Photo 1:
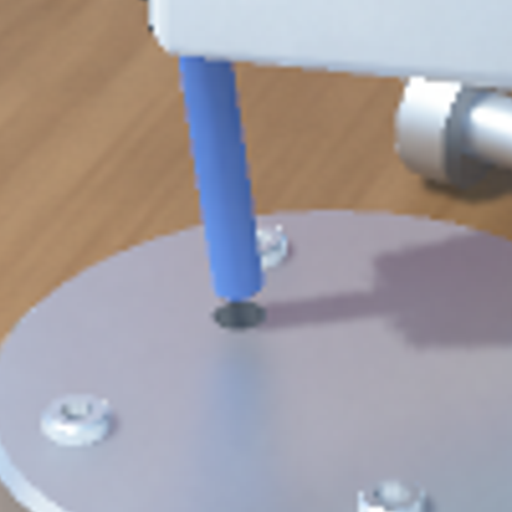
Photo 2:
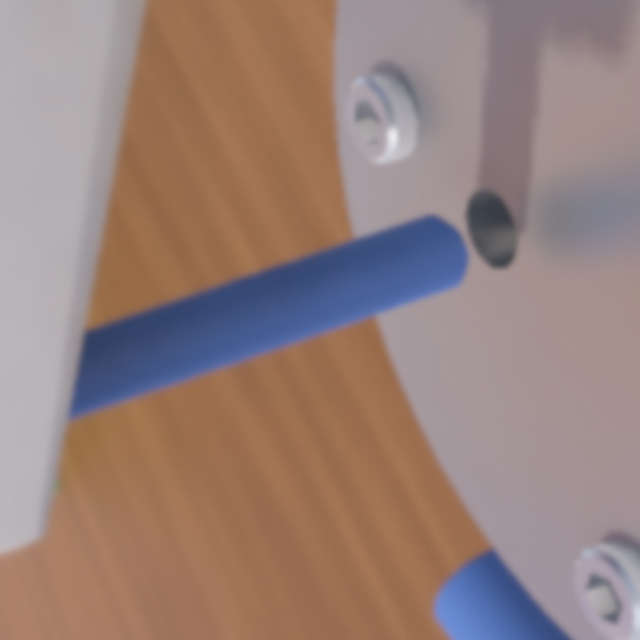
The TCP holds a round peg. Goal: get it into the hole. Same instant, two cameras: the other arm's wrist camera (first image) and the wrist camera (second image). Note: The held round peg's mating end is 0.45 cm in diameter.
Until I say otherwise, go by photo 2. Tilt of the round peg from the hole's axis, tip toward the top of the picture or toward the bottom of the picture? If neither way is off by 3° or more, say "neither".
up
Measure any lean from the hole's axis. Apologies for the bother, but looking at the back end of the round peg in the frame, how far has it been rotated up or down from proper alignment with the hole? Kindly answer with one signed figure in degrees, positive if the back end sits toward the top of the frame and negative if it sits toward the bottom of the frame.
-3.8°
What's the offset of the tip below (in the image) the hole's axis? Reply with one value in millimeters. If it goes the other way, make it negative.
0
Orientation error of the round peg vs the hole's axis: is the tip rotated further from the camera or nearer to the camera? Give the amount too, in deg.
nearer, 2.6°
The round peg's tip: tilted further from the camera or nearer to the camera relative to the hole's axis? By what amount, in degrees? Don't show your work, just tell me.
nearer, 2.6°
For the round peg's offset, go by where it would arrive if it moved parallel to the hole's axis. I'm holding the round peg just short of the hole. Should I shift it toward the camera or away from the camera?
I should shift it away from the camera.
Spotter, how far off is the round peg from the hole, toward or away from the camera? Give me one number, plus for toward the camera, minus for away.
+1 mm
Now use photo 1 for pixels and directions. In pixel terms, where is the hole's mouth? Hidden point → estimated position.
(240, 315)
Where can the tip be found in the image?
(239, 291)
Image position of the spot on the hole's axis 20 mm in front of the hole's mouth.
(230, 119)
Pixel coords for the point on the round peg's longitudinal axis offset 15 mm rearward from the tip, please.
(218, 146)
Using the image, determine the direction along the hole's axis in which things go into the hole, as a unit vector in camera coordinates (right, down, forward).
[-0.04, 0.85, 0.52]
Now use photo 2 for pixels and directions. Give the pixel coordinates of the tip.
(452, 247)
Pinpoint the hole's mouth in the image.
(491, 229)
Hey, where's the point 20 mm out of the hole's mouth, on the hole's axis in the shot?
(170, 314)
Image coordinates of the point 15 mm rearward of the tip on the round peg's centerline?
(211, 329)
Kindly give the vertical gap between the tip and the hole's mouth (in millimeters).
3 mm
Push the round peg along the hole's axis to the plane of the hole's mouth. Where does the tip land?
(499, 234)
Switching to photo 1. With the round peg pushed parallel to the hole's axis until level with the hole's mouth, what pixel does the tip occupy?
(241, 320)
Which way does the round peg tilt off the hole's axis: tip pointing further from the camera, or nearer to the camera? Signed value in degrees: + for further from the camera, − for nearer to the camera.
0.6
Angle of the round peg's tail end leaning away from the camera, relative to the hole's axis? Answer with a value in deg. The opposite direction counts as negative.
-0.6
